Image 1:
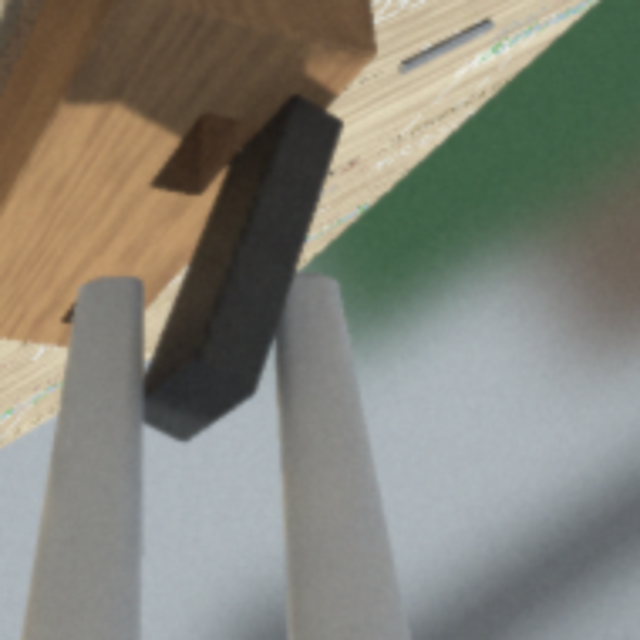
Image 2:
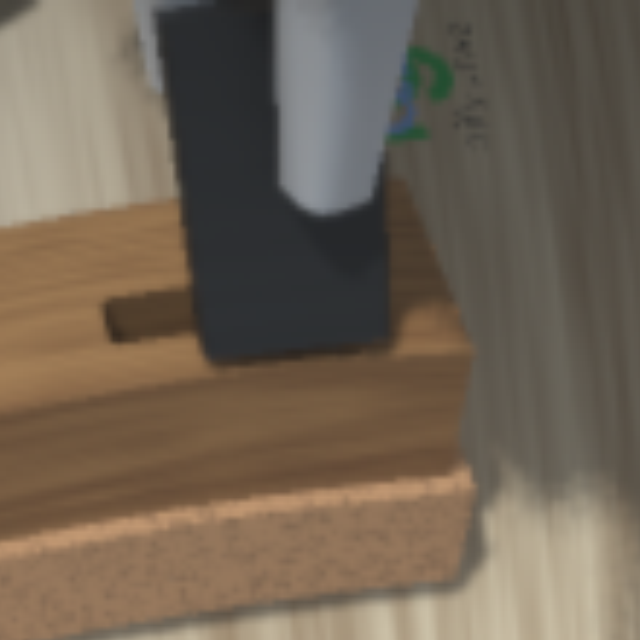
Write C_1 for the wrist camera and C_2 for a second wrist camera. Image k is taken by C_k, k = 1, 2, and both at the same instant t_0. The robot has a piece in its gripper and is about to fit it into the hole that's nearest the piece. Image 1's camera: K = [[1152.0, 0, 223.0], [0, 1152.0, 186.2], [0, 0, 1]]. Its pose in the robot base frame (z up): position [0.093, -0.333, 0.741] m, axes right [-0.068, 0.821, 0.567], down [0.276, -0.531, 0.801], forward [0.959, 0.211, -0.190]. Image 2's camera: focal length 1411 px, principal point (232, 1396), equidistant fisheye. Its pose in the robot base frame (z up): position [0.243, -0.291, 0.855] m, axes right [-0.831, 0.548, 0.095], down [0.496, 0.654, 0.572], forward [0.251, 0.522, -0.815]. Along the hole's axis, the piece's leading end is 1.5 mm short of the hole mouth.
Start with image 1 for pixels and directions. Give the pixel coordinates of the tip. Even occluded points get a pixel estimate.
(283, 146)
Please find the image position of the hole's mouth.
(201, 157)
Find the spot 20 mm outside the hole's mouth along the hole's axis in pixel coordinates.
(204, 314)
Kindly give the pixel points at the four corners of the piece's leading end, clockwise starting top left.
(294, 91), (347, 122), (274, 194), (225, 166)
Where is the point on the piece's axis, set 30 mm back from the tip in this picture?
(201, 371)
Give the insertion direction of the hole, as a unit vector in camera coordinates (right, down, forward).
[-0.02, -0.86, 0.51]
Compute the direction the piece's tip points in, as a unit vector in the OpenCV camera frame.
[0.30, -0.75, 0.59]
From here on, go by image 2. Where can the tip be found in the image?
(292, 334)
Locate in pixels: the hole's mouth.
(196, 308)
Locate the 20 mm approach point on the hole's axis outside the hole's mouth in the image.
(188, 157)
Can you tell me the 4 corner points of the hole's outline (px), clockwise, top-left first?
(99, 299), (281, 274), (296, 321), (109, 346)
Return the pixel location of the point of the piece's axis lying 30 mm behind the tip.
(267, 42)
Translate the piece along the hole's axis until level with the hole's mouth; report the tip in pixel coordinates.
(292, 344)
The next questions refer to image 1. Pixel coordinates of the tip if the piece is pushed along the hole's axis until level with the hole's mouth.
(283, 134)
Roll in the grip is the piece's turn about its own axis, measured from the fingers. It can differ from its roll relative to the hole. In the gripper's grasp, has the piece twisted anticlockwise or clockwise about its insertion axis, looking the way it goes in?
Clockwise
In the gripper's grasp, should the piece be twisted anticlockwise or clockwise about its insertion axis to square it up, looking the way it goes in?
Anticlockwise
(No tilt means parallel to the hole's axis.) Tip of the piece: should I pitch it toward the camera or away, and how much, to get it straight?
Toward, 8°
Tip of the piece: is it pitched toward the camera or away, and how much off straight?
Away, 8°
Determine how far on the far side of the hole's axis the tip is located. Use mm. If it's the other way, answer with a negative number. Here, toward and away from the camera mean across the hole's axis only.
-4
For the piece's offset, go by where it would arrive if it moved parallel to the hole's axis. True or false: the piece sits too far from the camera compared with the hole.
False
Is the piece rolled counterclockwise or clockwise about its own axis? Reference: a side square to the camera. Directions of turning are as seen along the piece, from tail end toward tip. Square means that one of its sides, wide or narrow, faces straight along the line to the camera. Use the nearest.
Clockwise
